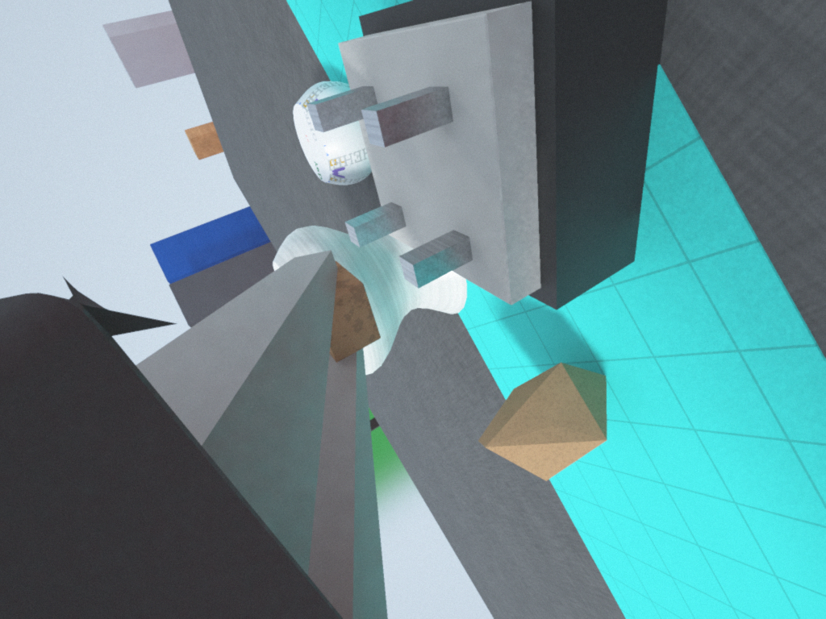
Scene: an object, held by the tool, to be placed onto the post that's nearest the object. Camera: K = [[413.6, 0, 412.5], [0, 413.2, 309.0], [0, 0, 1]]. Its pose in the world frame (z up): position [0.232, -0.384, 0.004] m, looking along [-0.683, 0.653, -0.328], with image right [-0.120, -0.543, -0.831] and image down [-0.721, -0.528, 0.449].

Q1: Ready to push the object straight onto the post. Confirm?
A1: Yes. It's lined up and straight, so guide it straight on.
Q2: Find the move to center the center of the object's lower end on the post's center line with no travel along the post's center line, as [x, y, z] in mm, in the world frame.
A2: [-0.9, 1.5, 0.0]
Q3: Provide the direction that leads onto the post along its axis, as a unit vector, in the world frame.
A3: [0.00, 0.00, -1.00]
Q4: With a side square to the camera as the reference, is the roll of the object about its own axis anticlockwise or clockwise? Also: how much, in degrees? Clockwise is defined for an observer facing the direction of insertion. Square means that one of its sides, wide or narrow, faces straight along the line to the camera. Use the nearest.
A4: 32° clockwise
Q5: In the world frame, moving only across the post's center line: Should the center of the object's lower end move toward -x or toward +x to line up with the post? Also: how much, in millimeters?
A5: 0.9 mm -x
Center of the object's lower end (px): (358, 298)
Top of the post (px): (408, 272)
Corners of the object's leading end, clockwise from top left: (335, 259), (363, 283), (381, 339), (353, 311)
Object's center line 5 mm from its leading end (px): (344, 305)
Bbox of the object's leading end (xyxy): [335, 259, 381, 339]
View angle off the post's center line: 69°
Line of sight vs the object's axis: 77°
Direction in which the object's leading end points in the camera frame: [0.83, -0.45, 0.33]
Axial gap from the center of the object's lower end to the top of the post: 20.8 mm
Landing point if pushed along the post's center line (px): (410, 272)
